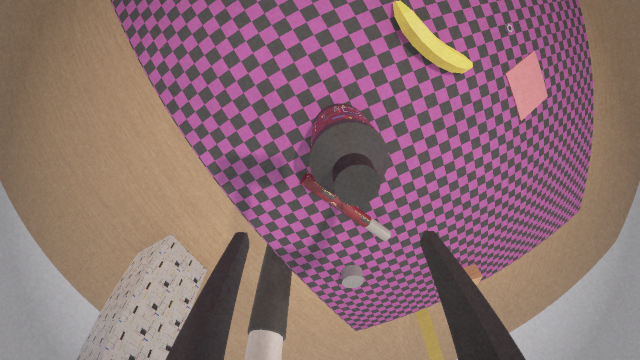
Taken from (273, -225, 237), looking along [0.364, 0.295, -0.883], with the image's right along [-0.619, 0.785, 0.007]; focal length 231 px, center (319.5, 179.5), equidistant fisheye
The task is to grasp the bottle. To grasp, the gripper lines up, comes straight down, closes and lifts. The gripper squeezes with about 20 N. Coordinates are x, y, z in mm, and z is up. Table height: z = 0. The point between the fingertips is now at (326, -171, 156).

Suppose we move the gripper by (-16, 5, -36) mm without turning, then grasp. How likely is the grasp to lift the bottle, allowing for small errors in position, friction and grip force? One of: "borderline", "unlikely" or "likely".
borderline

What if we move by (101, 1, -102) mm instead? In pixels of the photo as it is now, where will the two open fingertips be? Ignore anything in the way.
(229, 227) and (309, 229)

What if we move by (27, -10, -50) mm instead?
(237, 205) and (359, 207)

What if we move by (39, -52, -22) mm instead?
(164, 206) and (295, 211)

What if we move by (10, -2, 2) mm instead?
(235, 249) and (405, 249)
